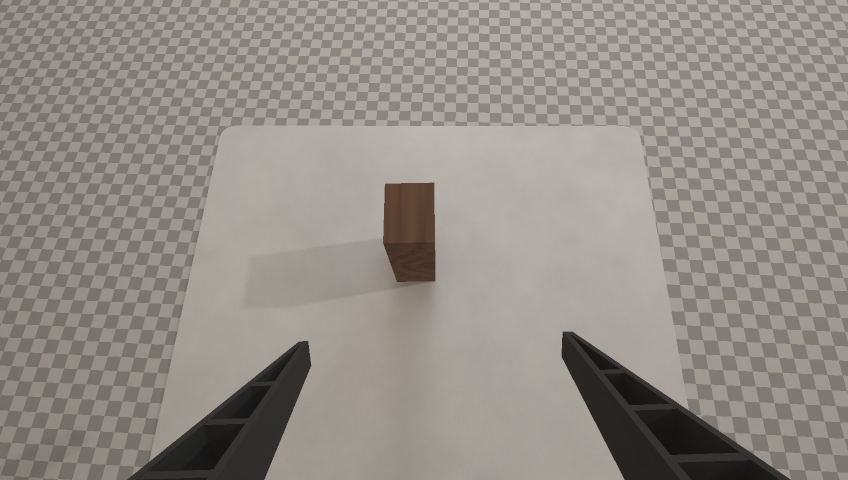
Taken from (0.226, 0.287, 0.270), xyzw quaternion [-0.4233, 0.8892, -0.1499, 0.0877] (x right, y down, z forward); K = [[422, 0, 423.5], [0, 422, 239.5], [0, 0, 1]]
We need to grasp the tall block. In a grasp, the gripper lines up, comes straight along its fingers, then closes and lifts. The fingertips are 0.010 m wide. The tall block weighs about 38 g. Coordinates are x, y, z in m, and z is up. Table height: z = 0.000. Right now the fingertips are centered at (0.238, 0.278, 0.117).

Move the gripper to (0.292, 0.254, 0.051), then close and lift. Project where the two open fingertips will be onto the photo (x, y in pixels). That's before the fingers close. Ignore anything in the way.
(326, 257) and (489, 250)

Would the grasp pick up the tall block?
Yes.

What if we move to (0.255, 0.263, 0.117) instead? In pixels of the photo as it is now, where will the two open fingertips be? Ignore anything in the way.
(319, 290) and (559, 281)

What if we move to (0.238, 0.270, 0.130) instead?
(320, 332) and (591, 322)

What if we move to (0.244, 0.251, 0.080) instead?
(375, 311) and (572, 303)

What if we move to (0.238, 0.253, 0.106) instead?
(370, 314) and (600, 305)

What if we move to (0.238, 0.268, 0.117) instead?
(333, 335) and (582, 325)

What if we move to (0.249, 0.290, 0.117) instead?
(265, 351) and (515, 342)

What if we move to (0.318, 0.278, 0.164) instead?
(121, 129) and (414, 115)
